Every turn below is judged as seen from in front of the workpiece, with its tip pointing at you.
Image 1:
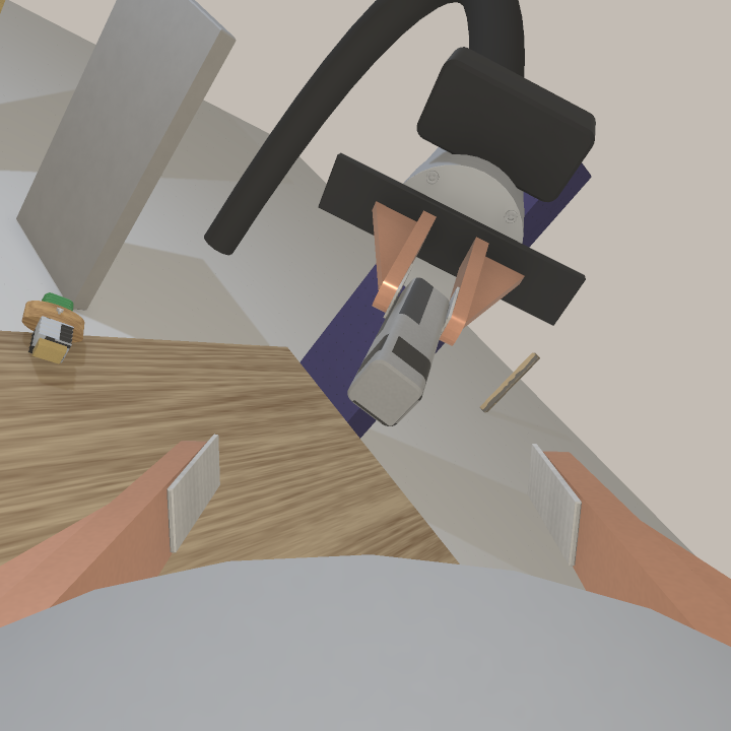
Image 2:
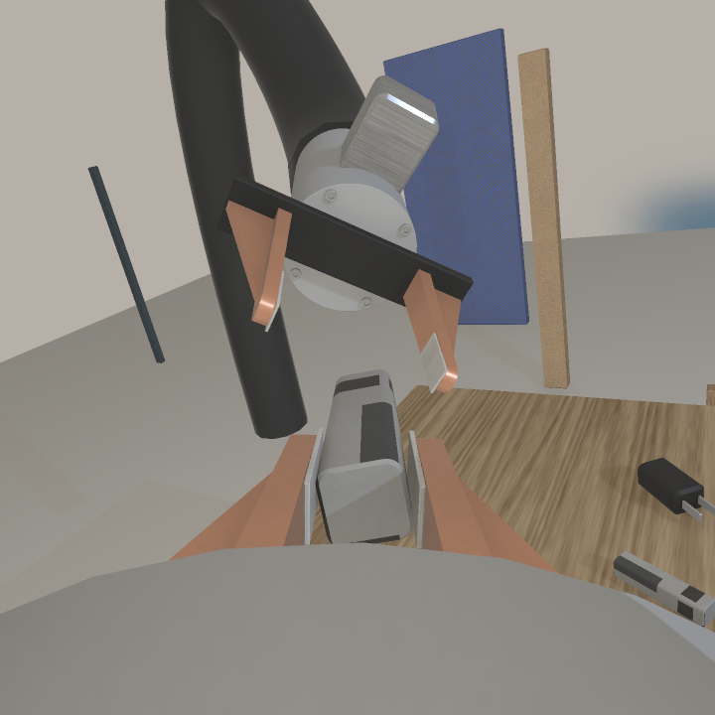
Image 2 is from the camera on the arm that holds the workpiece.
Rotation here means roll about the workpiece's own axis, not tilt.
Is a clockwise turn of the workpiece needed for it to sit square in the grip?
No

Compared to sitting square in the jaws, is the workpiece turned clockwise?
Yes
